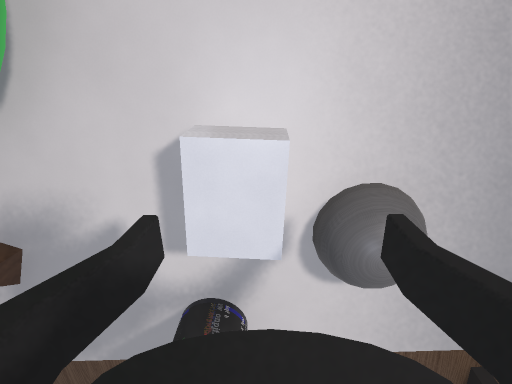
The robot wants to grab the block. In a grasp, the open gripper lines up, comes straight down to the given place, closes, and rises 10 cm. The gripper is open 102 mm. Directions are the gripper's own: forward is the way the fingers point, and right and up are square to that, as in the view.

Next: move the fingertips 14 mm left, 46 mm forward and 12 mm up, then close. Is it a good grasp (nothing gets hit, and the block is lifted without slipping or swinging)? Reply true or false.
true
